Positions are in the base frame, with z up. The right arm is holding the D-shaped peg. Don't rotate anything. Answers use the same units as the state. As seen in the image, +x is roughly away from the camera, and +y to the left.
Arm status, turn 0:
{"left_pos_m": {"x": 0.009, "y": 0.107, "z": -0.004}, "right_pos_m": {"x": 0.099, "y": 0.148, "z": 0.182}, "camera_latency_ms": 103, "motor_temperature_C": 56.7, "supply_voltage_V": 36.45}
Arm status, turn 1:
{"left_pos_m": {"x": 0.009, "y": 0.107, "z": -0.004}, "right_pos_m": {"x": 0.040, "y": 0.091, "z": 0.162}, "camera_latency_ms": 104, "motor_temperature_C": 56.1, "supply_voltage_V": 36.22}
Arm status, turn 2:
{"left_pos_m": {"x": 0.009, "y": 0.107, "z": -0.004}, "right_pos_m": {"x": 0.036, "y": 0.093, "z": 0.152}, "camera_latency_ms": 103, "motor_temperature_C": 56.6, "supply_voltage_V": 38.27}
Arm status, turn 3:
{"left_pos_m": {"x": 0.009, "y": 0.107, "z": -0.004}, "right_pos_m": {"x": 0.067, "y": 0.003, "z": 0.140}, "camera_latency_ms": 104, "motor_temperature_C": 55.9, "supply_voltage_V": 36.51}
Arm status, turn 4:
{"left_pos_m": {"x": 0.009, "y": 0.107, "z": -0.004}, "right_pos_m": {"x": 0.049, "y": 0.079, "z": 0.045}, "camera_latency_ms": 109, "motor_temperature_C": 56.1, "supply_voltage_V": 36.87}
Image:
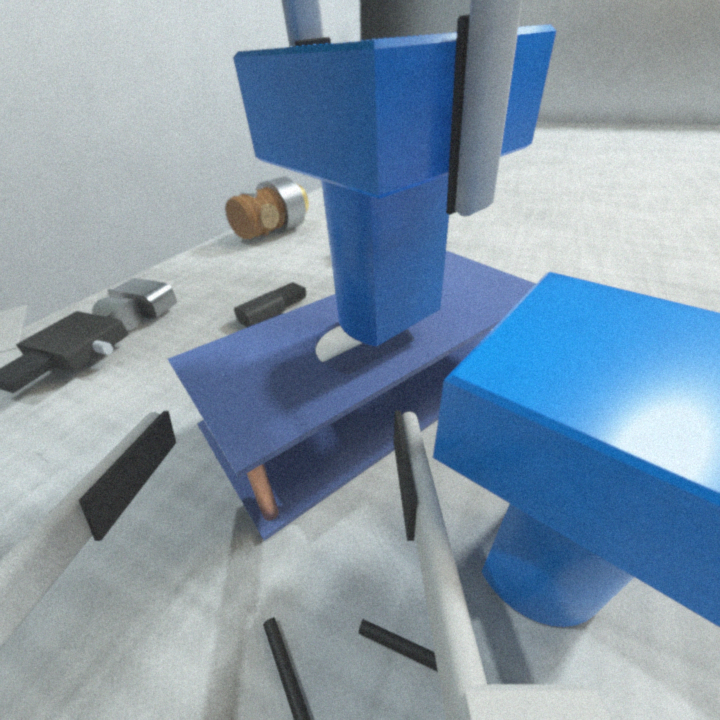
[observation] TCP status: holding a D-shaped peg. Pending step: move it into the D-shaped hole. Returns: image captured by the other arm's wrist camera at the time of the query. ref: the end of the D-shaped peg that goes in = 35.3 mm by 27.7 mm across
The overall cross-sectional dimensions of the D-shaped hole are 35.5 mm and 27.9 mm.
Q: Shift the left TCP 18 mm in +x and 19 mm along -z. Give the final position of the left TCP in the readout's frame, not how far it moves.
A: {"x": 0.027, "y": 0.107, "z": -0.023}
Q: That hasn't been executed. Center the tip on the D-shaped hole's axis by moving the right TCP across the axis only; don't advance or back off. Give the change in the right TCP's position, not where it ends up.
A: {"x": -0.003, "y": 0.009, "z": 0.000}
